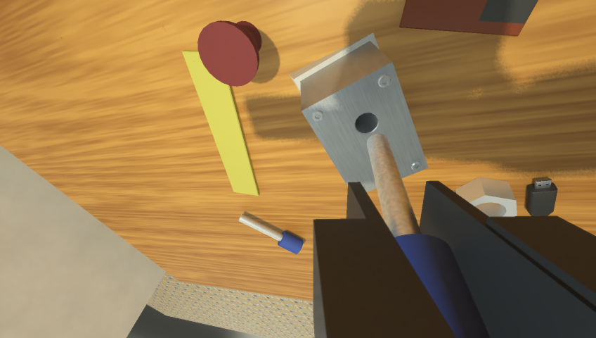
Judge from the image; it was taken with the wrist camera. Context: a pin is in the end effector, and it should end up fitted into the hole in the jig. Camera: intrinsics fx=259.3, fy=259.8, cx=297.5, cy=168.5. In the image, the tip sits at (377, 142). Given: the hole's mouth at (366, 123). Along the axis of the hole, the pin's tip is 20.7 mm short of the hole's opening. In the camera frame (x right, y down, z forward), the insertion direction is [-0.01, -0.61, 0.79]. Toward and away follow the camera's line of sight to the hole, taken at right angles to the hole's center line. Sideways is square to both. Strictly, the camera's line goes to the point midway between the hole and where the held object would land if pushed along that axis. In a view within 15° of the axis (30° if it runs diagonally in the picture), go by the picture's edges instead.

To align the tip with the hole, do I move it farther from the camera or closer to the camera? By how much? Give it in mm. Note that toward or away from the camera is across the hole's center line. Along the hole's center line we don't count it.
2 mm farther

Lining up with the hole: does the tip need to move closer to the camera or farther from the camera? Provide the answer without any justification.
farther

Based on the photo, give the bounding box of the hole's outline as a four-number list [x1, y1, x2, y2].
[355, 113, 378, 133]

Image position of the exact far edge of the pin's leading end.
(380, 150)

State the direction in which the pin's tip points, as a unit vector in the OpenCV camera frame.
[0.09, -0.61, 0.79]

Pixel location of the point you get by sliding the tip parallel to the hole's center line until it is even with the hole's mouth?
(366, 119)

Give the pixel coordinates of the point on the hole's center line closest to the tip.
(377, 147)

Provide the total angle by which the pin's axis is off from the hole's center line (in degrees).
5
